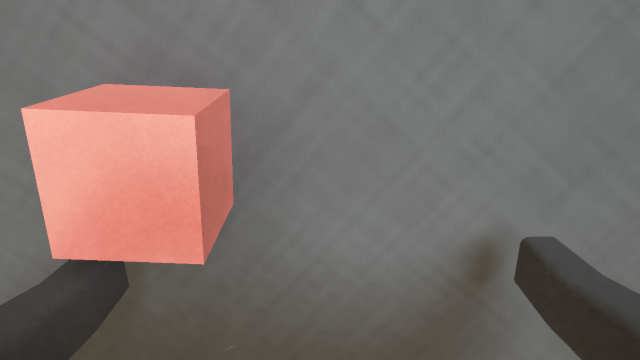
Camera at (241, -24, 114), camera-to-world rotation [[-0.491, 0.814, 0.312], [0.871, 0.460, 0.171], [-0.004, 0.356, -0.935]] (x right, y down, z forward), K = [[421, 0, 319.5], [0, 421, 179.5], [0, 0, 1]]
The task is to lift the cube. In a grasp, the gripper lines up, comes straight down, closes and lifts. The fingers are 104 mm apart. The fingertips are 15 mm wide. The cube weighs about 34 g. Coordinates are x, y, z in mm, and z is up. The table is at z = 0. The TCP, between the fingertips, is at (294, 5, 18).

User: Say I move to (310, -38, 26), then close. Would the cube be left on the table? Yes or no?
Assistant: No

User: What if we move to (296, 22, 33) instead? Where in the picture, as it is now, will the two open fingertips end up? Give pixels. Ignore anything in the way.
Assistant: (161, 339) and (597, 333)

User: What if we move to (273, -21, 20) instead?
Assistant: (45, 160) and (490, 152)

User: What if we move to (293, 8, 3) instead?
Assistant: (156, 241) and (505, 236)

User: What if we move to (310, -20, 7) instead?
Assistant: (42, 251) and (397, 245)
